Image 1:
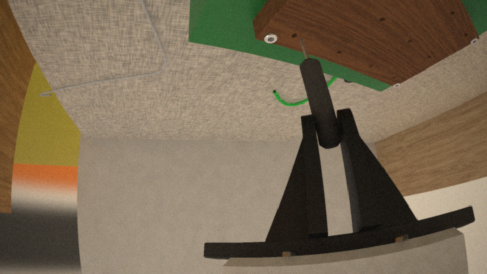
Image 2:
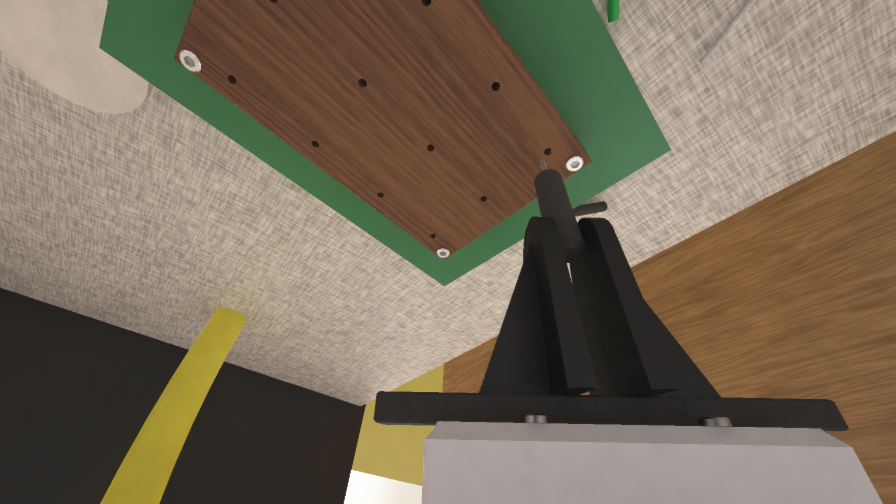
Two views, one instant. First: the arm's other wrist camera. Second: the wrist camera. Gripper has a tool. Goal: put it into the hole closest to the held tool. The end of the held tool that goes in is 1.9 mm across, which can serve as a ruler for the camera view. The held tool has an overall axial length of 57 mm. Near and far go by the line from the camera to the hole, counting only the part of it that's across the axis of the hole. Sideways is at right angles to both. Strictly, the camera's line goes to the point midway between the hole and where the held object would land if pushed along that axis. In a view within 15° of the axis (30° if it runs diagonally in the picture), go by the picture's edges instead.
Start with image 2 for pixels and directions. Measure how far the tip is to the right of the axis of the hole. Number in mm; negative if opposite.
-3
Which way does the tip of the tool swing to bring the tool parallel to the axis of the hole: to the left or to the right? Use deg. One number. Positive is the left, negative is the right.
2
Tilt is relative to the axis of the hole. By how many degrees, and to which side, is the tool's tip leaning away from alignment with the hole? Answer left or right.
2 degrees, right
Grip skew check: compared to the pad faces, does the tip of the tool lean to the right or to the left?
right
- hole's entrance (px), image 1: [294, 35]
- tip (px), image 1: [300, 36]
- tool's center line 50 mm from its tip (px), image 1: [327, 129]
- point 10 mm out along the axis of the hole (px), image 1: [298, 51]
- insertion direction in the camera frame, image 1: [-0.10, -0.95, 0.30]
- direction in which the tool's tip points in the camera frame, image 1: [-0.13, -0.94, 0.31]
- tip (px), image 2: [541, 157]
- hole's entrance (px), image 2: [547, 151]
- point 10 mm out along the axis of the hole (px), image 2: [552, 163]
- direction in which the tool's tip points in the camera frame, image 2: [0.08, -0.69, 0.72]
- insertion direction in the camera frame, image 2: [0.05, -0.69, 0.72]
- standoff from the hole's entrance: 2 mm
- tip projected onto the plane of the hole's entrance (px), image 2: [540, 154]
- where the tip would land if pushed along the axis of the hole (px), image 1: [299, 32]
